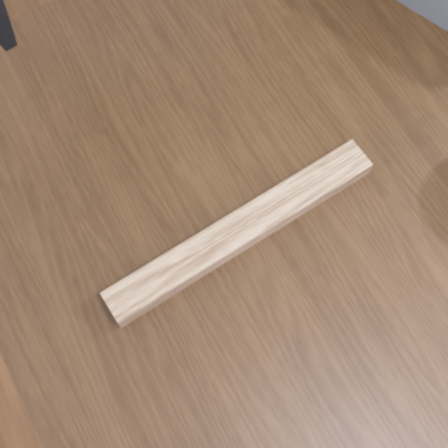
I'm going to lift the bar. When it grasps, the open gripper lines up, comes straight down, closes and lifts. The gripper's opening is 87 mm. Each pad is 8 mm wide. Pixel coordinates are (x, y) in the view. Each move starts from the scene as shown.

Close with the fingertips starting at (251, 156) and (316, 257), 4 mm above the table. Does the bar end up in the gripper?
Yes

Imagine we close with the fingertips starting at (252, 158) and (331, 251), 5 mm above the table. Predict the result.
It's held firmly, and lifts cleanly.

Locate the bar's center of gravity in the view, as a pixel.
(241, 230)

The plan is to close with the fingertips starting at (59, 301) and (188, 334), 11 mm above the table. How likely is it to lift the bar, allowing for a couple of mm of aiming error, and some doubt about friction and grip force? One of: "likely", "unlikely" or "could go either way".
unlikely

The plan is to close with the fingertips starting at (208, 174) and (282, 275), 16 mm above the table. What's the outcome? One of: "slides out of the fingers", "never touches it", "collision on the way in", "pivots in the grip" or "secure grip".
never touches it

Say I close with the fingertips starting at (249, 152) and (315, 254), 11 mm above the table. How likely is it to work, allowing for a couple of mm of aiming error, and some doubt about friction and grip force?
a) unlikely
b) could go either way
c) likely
b

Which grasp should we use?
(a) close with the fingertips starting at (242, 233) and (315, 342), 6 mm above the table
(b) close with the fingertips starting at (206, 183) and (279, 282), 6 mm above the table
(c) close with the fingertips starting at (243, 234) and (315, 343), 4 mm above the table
(b)

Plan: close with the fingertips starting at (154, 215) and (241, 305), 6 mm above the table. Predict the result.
It's held firmly, and lifts cleanly.

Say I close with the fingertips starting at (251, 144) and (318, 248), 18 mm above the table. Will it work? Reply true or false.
false
